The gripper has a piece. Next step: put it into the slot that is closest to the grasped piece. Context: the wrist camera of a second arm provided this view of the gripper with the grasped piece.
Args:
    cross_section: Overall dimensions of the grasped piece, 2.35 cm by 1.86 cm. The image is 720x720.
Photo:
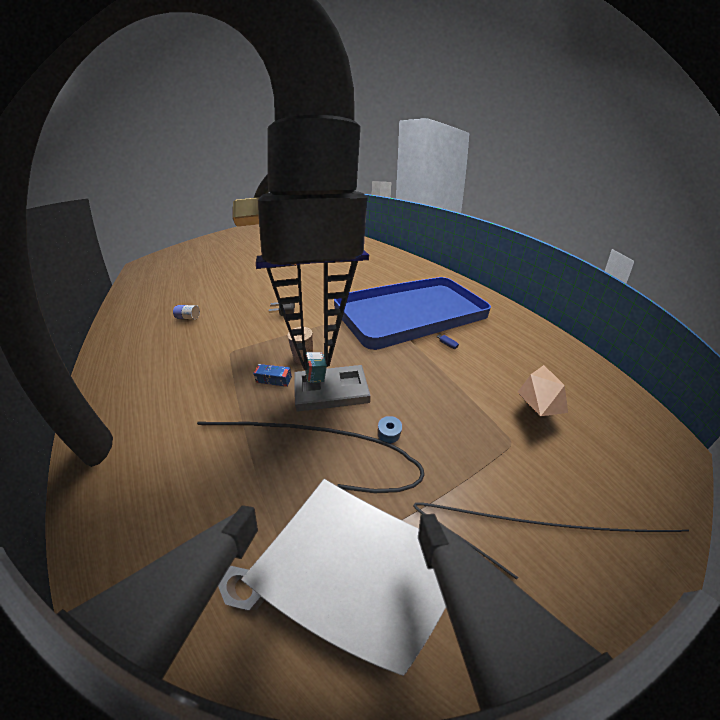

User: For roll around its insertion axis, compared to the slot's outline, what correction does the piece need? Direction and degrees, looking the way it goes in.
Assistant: Clockwise 6°
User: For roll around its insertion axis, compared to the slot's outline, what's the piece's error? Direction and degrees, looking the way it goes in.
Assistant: Counterclockwise 6°
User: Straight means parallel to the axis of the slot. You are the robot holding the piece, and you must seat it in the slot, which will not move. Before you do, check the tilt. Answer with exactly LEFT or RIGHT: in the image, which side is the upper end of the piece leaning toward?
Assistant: RIGHT
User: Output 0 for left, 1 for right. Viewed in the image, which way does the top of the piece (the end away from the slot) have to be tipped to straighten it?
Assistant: 0
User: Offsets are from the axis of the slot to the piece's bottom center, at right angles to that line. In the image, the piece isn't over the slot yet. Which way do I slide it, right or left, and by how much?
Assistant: Left, 4.6 mm
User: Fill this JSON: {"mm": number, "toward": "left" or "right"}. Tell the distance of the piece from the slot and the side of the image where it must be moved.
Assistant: {"mm": 4.6, "toward": "left"}
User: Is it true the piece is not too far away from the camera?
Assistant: No
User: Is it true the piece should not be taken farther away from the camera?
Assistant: Yes
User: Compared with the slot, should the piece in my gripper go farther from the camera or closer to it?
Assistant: It should go closer to the camera.
